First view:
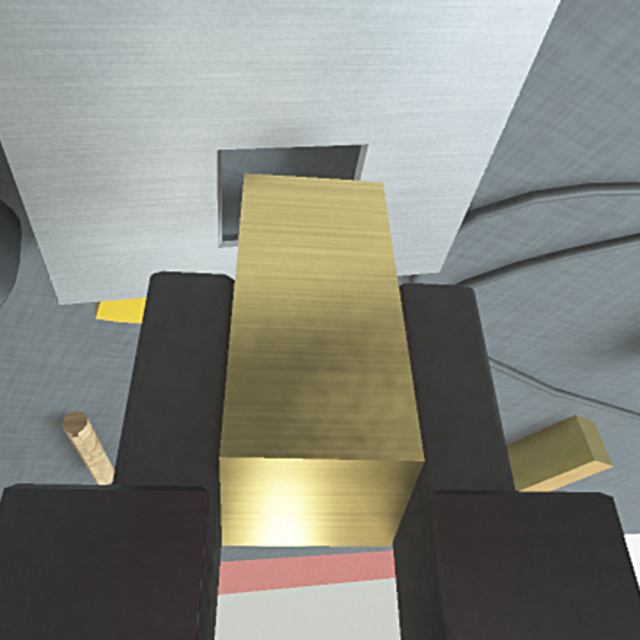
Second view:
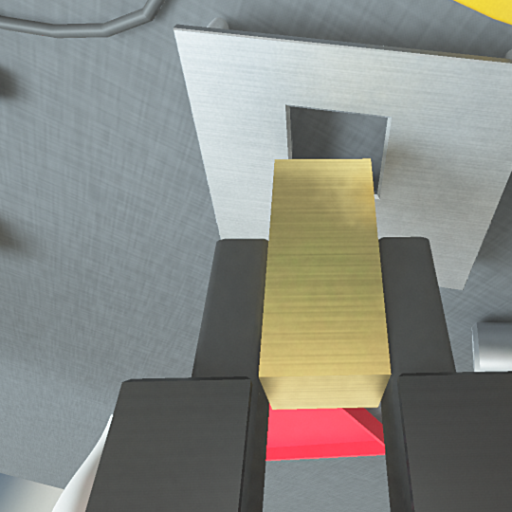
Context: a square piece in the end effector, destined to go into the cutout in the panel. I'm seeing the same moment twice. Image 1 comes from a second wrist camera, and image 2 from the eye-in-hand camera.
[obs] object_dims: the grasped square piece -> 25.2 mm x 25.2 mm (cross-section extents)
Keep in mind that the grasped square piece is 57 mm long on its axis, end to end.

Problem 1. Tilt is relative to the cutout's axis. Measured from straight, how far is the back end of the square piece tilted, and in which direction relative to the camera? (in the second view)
7°, away from the camera
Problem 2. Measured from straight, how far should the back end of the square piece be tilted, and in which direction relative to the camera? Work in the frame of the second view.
7°, toward the camera
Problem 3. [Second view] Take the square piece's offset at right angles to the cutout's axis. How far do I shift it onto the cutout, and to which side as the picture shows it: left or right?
1 mm to the right
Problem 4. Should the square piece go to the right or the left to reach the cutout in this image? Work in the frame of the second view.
The right
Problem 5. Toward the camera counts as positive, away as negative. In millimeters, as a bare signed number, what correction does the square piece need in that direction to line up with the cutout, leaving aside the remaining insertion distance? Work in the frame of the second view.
4
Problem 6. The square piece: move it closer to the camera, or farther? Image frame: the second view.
Closer
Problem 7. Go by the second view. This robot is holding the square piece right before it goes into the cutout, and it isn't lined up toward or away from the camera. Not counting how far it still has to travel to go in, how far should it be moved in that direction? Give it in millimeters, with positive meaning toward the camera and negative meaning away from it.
+4 mm
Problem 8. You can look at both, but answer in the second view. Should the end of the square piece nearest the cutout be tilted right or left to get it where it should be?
right
